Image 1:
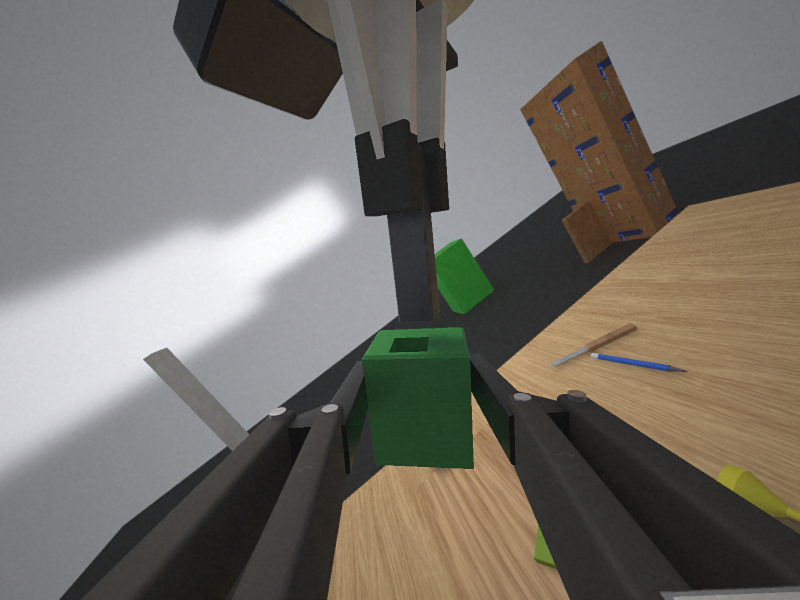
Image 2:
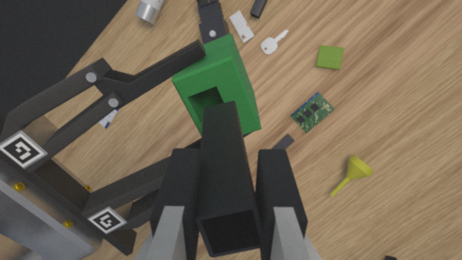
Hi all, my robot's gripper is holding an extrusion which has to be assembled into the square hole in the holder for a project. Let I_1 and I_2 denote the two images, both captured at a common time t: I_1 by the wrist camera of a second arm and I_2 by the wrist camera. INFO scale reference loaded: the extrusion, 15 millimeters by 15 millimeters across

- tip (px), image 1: (420, 316)
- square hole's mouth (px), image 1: (409, 344)
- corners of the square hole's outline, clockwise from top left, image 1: (394, 338), (428, 336), (427, 351), (388, 352)
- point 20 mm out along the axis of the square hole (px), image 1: (405, 298)
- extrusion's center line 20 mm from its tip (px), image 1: (415, 270)
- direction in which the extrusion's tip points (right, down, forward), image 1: [0.11, 0.98, 0.16]
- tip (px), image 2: (222, 118)
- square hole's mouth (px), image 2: (208, 105)
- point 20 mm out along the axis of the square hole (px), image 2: (205, 125)
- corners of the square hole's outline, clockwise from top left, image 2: (187, 97), (216, 86), (228, 112), (200, 122)
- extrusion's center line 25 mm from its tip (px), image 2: (225, 146)
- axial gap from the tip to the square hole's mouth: 10 mm
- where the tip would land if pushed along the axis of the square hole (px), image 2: (223, 108)
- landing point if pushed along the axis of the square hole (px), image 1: (421, 338)
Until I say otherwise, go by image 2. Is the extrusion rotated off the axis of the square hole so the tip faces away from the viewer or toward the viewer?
away
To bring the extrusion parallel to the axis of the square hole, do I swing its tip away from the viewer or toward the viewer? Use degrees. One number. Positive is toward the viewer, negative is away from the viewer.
4
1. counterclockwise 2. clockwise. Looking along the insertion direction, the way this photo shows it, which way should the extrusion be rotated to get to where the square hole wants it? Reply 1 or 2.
1
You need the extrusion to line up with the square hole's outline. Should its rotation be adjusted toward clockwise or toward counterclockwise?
It should be adjusted toward counterclockwise.
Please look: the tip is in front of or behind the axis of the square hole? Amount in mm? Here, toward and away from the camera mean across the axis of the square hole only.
1 mm behind
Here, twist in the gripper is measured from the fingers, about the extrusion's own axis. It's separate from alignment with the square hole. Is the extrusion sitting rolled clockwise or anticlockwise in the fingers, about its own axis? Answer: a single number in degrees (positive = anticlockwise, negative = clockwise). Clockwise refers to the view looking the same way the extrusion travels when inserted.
13
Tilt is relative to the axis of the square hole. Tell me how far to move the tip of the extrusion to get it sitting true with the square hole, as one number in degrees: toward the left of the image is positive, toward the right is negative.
-3°
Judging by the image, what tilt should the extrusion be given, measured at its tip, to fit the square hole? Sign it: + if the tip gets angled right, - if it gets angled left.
3°
